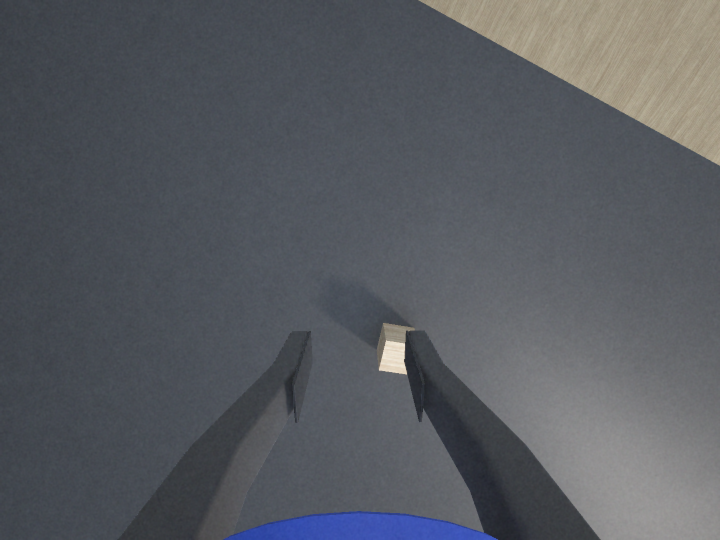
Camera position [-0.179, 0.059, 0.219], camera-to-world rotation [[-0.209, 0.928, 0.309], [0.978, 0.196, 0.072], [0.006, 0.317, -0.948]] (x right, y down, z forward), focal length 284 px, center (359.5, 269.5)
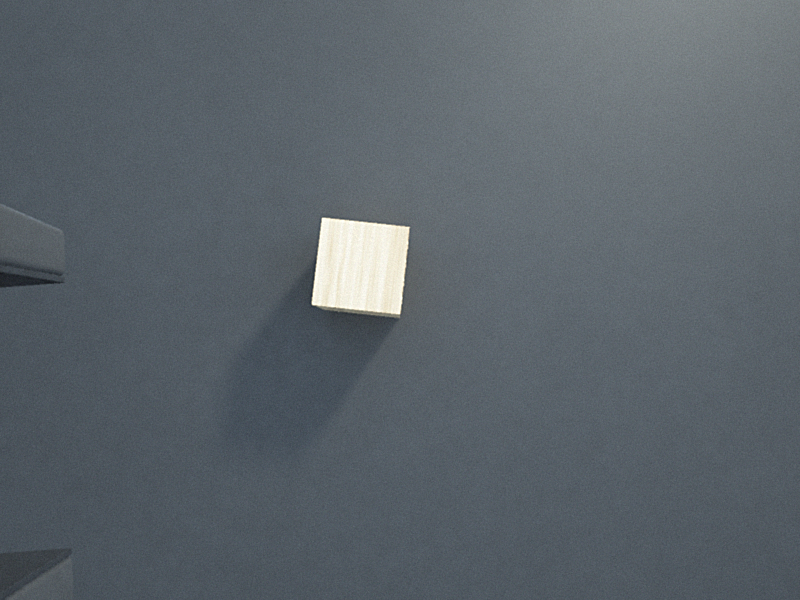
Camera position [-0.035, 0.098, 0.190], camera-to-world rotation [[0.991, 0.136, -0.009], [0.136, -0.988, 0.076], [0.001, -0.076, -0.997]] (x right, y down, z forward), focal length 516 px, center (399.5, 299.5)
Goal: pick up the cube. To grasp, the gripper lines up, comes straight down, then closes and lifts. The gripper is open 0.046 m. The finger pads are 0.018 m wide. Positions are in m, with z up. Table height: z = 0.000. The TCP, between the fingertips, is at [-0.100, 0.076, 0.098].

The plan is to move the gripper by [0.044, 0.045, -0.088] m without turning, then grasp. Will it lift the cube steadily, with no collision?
Yes
